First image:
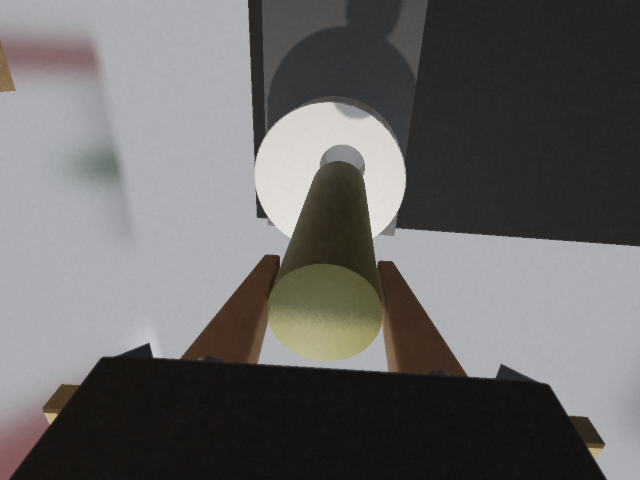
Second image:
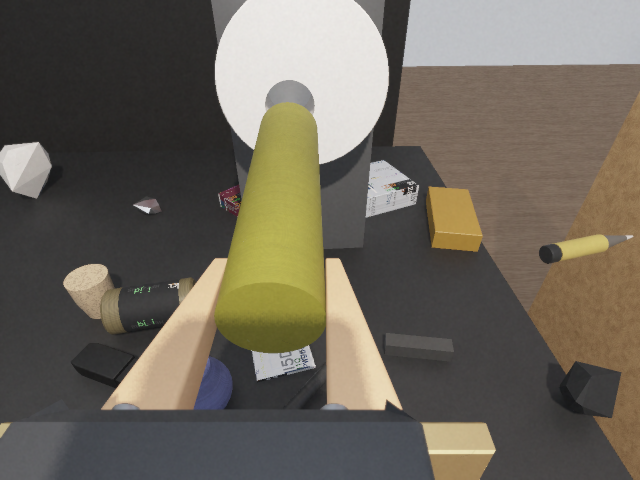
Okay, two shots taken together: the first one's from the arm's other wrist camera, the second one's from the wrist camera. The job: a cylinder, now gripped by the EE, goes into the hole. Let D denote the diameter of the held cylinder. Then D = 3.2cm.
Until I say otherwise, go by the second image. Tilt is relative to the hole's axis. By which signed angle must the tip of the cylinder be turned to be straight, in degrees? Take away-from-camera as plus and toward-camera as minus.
+2°

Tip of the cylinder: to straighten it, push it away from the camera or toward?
Away

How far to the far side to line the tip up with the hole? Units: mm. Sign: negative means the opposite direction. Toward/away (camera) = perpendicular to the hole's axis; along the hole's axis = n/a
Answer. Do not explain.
0.5
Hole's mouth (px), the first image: [342, 167]
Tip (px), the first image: [338, 187]
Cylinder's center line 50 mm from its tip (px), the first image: [335, 215]
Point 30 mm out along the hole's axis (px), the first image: [338, 179]
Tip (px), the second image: [288, 131]
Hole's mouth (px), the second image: [290, 106]
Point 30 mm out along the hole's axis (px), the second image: [290, 122]
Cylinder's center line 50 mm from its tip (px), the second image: [284, 176]
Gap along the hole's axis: 45.4 mm
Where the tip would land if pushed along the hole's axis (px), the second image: [288, 105]
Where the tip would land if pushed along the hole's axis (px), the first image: [343, 168]

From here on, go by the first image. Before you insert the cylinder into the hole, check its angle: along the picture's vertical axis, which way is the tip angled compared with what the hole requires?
Down
